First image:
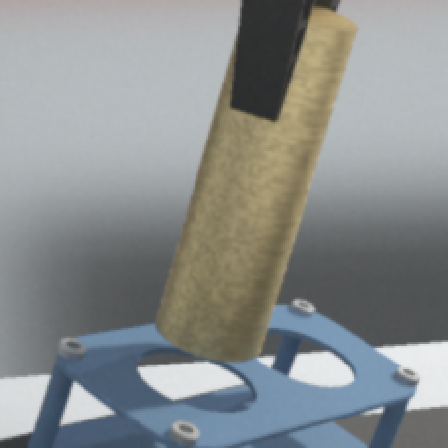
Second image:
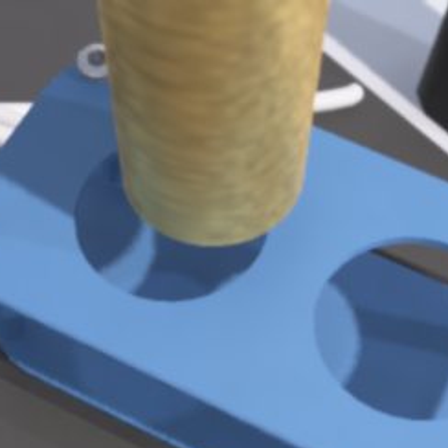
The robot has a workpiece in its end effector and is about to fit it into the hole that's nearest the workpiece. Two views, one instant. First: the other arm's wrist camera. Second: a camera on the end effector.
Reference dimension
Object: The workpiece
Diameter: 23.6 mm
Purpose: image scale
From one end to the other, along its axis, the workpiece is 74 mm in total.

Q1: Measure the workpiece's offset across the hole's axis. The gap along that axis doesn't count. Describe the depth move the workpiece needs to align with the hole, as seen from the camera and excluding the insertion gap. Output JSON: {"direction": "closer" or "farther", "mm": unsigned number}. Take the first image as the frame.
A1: {"direction": "closer", "mm": 5.8}
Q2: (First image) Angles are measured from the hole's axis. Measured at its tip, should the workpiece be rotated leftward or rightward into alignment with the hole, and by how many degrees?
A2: Leftward, 2.6°
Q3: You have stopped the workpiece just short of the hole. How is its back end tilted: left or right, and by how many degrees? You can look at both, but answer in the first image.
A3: Left, 2.6°
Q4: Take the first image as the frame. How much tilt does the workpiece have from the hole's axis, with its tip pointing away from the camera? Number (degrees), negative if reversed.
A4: -0.7
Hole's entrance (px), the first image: (197, 379)
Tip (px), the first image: (208, 336)
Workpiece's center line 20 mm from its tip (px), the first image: (232, 252)
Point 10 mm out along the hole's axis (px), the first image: (211, 337)
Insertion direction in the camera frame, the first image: [-0.32, 0.91, 0.26]
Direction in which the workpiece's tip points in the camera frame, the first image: [-0.28, 0.93, 0.25]
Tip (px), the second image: (212, 170)
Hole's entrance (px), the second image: (172, 215)
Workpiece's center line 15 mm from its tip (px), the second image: (213, 80)
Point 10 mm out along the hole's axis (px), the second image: (168, 168)
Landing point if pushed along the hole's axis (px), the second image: (213, 205)
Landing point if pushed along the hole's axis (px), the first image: (197, 367)
